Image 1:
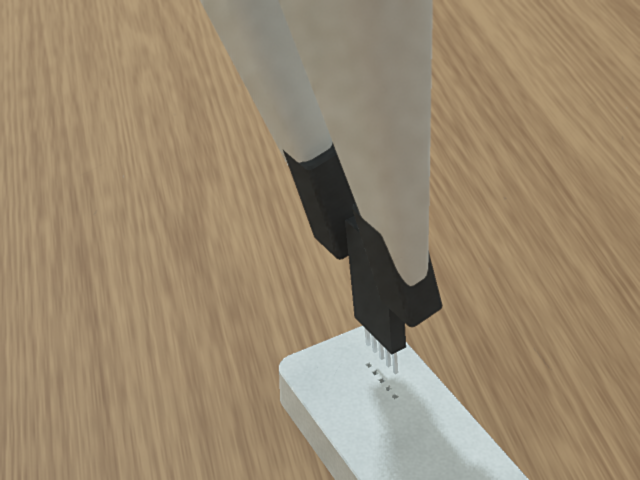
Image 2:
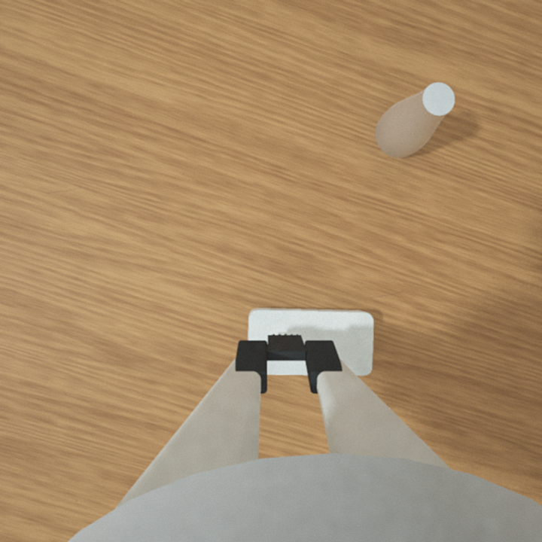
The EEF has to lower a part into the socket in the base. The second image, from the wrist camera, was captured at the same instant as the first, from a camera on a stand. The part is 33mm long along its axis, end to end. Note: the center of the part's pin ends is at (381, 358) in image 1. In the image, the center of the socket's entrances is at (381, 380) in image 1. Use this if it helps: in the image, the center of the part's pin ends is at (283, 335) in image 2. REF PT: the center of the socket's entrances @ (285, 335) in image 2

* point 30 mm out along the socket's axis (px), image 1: (387, 273)
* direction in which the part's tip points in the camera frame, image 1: [0.09, 0.79, 0.61]
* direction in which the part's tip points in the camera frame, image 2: [0.00, -0.07, 1.00]
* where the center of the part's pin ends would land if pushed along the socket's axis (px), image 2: (282, 333)
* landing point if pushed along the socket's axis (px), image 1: (380, 374)

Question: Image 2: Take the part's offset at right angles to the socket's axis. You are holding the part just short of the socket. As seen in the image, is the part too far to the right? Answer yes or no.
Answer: No

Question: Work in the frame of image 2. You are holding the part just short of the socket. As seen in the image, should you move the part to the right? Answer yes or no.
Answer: Yes

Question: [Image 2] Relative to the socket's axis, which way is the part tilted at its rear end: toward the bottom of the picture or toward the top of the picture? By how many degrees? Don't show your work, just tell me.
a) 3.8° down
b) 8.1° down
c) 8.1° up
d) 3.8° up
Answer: a

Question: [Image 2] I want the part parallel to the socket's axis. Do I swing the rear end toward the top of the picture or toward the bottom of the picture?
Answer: up

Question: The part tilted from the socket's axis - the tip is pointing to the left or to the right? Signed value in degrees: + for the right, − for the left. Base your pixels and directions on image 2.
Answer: +3.9

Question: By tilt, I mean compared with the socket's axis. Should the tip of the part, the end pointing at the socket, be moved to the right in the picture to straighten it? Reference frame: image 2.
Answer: No
